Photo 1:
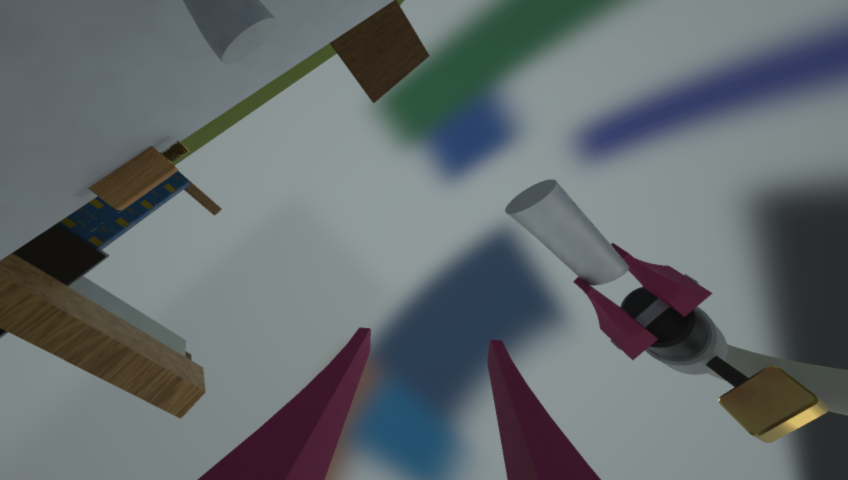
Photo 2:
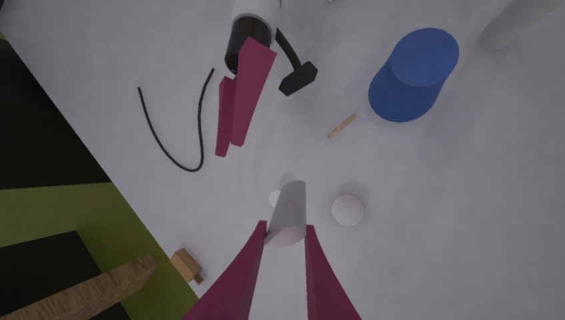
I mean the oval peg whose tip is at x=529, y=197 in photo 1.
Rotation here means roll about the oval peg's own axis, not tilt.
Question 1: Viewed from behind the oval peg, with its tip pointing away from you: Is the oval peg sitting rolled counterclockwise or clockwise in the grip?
Counterclockwise
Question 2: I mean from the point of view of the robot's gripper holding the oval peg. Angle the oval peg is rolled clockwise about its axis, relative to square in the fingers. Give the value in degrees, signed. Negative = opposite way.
-24.8
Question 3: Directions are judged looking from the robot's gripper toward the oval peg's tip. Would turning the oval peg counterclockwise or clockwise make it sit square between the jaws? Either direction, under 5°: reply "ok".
Clockwise
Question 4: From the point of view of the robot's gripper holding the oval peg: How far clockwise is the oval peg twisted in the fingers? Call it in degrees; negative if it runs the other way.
-24.8
